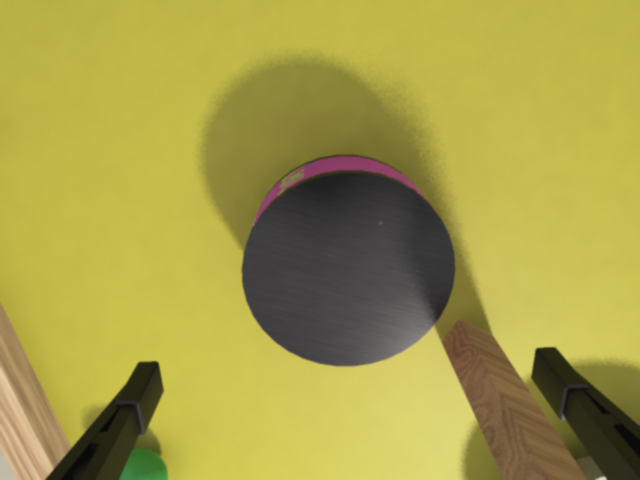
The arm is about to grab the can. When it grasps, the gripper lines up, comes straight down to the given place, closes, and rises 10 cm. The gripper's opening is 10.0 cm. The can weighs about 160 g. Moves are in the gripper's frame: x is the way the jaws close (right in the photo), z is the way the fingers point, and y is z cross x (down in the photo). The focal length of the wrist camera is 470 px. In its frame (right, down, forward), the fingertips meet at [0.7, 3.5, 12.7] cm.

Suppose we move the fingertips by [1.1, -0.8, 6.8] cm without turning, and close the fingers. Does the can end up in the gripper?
Yes

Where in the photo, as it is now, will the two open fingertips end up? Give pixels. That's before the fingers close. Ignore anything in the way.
[236, 249] and [487, 241]

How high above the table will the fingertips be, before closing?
3.1 cm

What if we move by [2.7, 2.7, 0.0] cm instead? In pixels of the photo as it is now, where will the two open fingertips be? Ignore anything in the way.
[270, 449] and [613, 437]

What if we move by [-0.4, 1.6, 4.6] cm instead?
[195, 332] and [463, 323]

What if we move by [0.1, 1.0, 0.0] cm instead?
[171, 405] and [531, 392]

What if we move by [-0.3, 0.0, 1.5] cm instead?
[167, 344] and [501, 333]

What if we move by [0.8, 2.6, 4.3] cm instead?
[228, 360] and [494, 351]

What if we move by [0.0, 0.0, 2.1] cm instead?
[182, 333] and [503, 322]
